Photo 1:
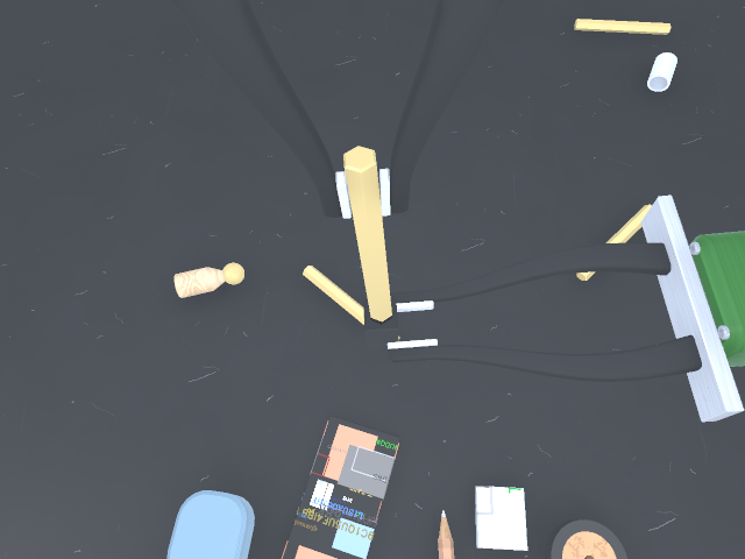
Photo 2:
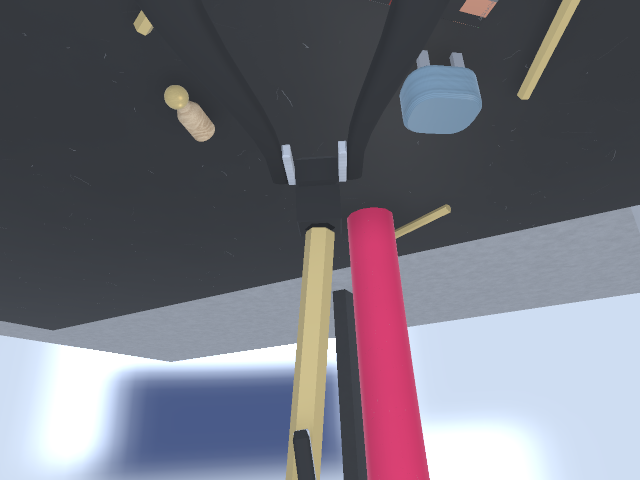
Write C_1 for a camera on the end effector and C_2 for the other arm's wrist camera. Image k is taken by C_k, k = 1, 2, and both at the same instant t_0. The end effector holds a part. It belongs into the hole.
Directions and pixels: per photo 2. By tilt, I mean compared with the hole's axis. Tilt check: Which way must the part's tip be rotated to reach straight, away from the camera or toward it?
The tip must be rotated 2.1° away from the camera.

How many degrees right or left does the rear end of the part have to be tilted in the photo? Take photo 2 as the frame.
6.7° right.

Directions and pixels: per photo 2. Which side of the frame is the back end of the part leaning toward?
Left
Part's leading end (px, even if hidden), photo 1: [381, 311]
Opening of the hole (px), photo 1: [380, 312]
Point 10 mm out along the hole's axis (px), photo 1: [379, 302]
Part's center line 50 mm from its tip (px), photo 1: [370, 233]
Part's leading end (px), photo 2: [320, 230]
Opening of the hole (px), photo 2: [320, 228]
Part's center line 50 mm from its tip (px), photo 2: [308, 394]
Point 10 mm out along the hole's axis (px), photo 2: [321, 257]
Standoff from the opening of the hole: 1.0 mm
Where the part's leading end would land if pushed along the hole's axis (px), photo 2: [320, 228]
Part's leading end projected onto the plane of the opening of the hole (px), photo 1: [381, 312]
